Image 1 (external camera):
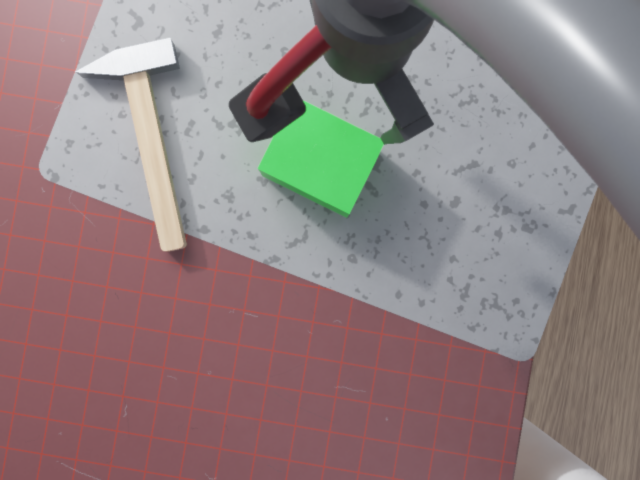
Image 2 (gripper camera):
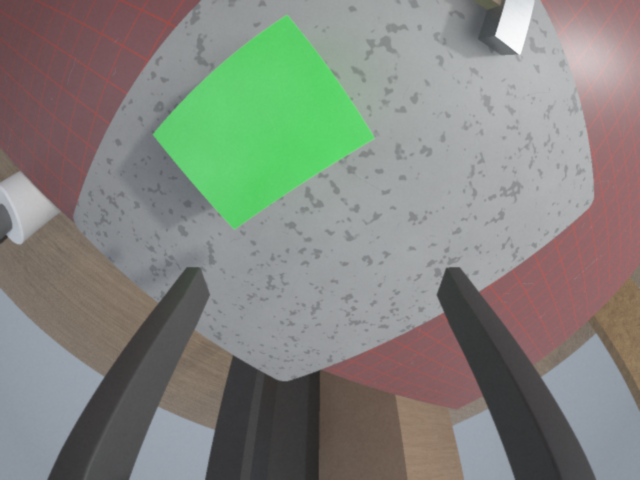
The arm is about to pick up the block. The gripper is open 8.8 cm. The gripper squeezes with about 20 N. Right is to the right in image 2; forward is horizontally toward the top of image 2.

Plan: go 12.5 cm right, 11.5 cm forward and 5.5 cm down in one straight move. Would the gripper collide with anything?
No.
